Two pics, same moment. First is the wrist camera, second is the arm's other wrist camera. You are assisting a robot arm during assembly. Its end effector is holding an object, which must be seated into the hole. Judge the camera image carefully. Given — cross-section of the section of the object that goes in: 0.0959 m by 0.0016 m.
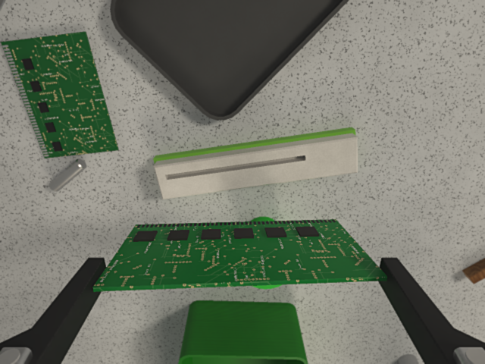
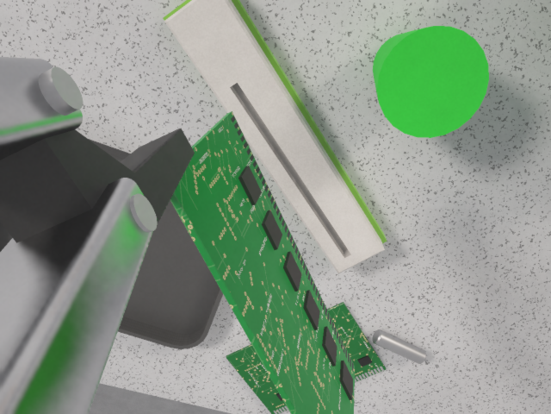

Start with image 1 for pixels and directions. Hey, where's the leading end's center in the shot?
[237, 223]

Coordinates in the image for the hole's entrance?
[235, 167]

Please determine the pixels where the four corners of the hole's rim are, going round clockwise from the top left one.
[165, 174], [304, 155], [305, 160], [167, 179]

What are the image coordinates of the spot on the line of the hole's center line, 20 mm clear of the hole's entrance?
[234, 178]

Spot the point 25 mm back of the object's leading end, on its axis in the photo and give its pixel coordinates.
[240, 247]

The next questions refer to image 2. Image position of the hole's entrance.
[295, 177]

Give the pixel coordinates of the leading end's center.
[297, 253]

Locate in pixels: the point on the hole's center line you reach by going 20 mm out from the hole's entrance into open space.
[295, 194]

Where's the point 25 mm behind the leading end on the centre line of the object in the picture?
[286, 300]

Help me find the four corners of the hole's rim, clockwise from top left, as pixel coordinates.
[230, 88], [237, 83], [350, 254], [344, 257]

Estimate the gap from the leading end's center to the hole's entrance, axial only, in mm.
72.6

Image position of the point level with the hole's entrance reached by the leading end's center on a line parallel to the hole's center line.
[295, 172]

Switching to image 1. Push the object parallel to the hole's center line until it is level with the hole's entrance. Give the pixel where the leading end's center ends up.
[238, 169]

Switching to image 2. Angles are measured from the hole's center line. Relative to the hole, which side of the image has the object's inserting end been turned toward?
Right

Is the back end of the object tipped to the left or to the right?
left

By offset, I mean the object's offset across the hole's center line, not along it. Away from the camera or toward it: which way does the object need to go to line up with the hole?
away

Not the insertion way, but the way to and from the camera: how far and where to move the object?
2.4 mm farther from the camera

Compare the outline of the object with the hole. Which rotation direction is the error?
Clockwise

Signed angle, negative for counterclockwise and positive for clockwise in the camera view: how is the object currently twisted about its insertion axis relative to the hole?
8.3°
